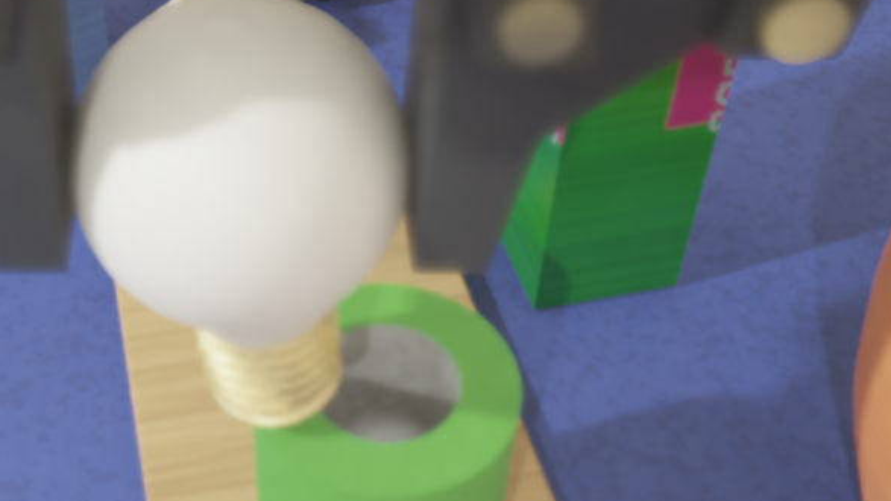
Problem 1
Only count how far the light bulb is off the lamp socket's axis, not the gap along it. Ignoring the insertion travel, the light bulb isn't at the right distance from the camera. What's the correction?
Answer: Move it farther from the camera.
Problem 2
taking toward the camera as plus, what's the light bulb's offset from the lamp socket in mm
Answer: +2 mm
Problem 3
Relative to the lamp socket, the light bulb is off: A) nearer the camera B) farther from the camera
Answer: A
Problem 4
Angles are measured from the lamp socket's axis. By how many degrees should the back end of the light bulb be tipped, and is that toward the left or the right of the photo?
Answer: 4°, toward the right.
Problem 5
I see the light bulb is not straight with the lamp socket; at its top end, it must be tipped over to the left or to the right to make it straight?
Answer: It must be tipped to the right.
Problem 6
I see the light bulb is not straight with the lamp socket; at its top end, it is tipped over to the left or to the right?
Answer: It is tipped to the left.
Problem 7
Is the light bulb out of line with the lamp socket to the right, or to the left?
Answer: left
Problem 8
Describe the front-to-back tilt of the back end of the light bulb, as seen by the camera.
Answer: Leaning toward the camera
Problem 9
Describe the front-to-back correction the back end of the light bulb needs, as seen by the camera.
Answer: Leaning away from the camera
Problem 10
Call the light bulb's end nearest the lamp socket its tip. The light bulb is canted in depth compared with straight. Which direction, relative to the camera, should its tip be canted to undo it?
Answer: Toward the camera
